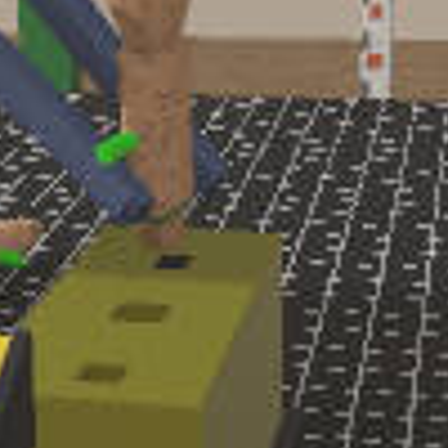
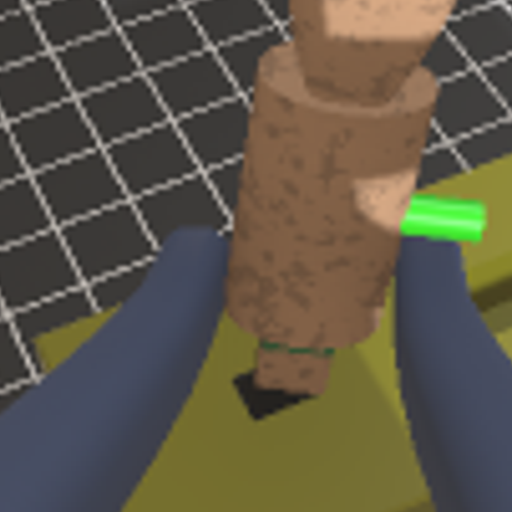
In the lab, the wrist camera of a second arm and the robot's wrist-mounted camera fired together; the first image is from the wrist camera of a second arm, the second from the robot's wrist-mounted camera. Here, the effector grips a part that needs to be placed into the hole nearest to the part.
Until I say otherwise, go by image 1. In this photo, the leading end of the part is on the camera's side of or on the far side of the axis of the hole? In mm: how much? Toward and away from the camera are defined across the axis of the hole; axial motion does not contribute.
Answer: 0.7 mm to the camera's side

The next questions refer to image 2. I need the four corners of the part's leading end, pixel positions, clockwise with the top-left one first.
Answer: (257, 347), (325, 355), (324, 395), (254, 388)

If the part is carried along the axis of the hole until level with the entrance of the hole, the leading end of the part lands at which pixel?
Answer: (291, 393)

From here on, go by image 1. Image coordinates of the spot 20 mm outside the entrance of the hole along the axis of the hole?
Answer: (171, 153)

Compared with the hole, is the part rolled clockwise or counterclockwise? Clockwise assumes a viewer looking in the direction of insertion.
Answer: Clockwise

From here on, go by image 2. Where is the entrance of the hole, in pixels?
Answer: (276, 386)

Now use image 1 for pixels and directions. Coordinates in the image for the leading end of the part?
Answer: (163, 243)

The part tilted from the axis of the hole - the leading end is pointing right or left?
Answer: Right

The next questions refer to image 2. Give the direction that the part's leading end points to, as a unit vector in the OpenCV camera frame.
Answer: [-0.17, 0.71, 0.69]

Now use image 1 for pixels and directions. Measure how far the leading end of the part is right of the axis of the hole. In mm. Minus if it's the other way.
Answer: -1.6

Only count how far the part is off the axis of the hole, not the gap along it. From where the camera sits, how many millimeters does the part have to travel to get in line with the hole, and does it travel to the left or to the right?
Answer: 1.6 mm, to the right

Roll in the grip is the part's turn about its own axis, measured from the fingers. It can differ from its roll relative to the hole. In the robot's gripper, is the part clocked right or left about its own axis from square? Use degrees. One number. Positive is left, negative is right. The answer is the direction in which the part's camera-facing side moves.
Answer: -1

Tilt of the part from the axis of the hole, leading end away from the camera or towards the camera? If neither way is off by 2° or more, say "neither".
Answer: Away

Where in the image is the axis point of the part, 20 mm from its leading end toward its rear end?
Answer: (157, 141)

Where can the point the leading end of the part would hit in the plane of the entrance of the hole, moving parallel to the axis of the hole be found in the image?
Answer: (164, 263)

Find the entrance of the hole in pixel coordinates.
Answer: (173, 261)

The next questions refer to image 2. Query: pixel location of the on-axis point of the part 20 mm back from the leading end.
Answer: (318, 227)

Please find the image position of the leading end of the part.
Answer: (290, 371)
